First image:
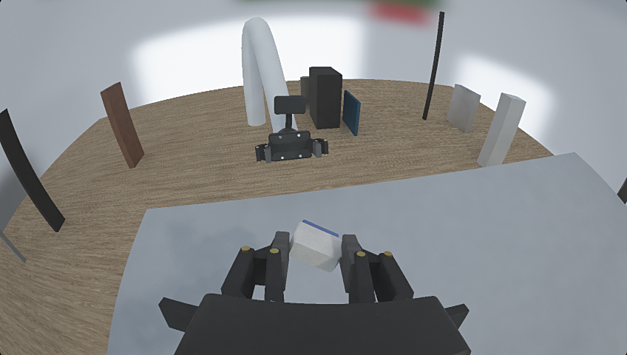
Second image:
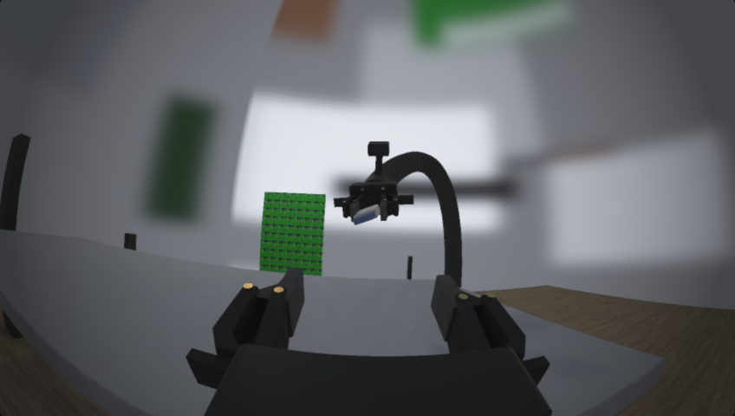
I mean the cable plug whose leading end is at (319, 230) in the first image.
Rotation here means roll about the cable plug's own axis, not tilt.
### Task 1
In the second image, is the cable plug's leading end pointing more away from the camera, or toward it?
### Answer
Toward
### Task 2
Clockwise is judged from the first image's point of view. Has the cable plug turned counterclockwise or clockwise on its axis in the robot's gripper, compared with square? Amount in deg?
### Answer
Clockwise, 20°
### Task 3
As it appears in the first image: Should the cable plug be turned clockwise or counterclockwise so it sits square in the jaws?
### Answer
Counterclockwise
